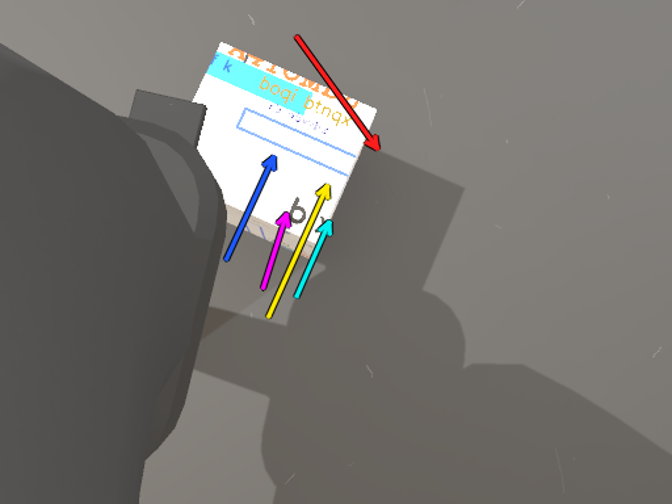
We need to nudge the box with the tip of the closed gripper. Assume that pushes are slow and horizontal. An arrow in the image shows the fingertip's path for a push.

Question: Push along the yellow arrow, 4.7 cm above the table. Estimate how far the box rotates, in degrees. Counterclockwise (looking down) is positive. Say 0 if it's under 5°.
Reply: 36
